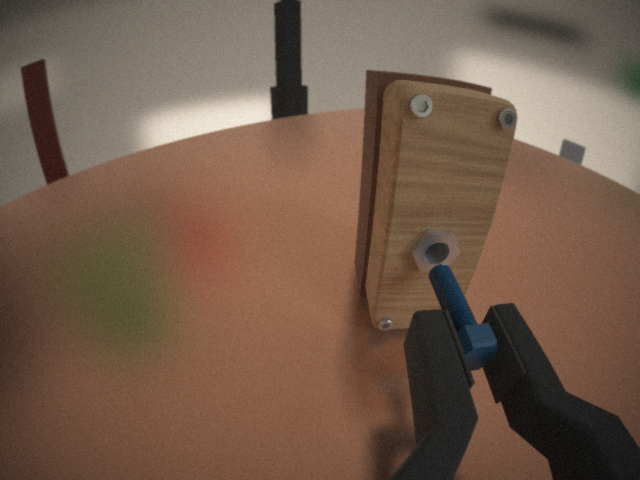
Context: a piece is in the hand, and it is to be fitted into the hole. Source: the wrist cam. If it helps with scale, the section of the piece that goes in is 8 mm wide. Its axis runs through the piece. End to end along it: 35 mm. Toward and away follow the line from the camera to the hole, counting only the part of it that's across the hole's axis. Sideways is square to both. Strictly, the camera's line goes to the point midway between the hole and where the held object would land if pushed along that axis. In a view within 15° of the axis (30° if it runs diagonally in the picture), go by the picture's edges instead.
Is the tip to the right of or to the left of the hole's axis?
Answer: Left
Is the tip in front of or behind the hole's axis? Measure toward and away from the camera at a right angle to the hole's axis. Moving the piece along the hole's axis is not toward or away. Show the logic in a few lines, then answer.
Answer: Tip at [439, 272], hole at [436, 253]
Gap along the axis ≈ 4.4 mm
Pushed straight in, it lands at [435, 264]
Its miss has a component of 8.6 px away from the viewer
Scale that way ≈ 2.18 px/mm
Offset = 8.6 / 2.18 = 3.9 mm
Answer: Behind
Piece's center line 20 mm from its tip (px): [459, 317]
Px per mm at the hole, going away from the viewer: 2.2
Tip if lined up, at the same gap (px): [441, 261]
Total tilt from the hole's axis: 0°
